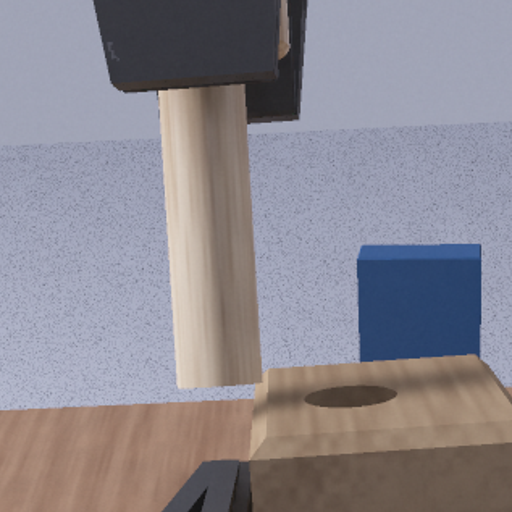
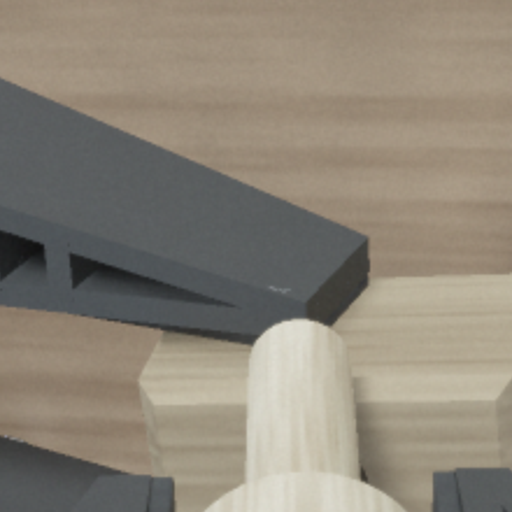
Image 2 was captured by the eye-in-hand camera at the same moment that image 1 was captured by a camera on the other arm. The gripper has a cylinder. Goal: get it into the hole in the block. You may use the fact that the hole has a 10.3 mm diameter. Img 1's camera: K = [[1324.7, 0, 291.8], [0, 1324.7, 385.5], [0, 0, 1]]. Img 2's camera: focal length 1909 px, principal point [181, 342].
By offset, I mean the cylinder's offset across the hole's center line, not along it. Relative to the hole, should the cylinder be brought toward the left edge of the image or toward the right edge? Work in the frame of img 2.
It should be brought toward the right edge.
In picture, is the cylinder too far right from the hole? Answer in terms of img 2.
No
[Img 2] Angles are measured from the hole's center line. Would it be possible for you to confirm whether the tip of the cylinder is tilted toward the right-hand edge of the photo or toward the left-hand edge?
It is tilted toward the left-hand edge.
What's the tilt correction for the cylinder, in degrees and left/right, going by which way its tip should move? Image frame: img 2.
10° right
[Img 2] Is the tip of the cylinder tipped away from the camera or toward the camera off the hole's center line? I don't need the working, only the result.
Away
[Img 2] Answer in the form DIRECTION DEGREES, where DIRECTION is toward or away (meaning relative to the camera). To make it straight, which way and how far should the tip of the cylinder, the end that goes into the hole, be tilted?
toward 4
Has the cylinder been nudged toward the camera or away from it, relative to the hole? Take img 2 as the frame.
Toward it
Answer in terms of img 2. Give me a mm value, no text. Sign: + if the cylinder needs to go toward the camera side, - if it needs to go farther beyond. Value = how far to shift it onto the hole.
-13
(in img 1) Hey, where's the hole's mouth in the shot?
[350, 396]
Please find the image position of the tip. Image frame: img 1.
[220, 385]
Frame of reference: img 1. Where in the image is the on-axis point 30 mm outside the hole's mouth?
[333, 119]
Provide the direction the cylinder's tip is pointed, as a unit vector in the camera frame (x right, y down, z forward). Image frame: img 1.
[0.06, 1.00, 0.04]
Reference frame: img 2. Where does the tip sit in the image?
[299, 365]
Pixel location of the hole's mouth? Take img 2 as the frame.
[316, 486]
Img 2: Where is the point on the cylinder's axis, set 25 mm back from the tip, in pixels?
[303, 507]
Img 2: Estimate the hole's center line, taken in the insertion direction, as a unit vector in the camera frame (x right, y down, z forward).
[0.22, -0.45, 0.87]
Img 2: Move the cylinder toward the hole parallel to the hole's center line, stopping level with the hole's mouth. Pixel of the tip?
[303, 355]
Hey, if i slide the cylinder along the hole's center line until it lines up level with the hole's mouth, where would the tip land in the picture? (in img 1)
[221, 404]
